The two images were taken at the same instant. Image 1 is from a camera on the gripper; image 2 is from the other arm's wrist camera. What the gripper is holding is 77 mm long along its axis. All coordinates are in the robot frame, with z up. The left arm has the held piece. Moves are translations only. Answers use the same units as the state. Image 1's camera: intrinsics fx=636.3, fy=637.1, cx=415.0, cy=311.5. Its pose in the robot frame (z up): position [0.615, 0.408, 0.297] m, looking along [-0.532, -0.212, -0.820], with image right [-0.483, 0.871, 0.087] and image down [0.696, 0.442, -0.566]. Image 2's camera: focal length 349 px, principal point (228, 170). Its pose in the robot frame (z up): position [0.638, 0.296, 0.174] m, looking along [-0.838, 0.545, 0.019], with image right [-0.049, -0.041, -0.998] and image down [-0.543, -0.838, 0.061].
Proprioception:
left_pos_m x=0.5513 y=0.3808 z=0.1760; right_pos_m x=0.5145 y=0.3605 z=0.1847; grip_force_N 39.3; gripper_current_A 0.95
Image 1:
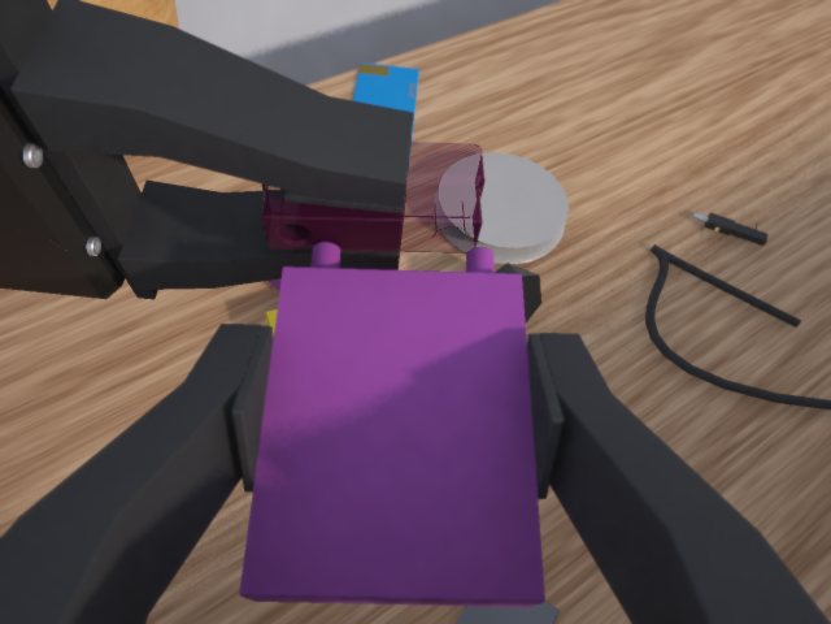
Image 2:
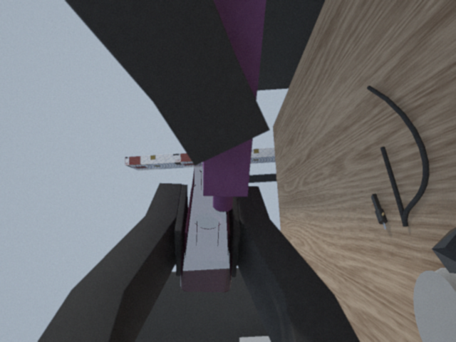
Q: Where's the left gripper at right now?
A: x=0.5513 y=0.3808 z=0.1760
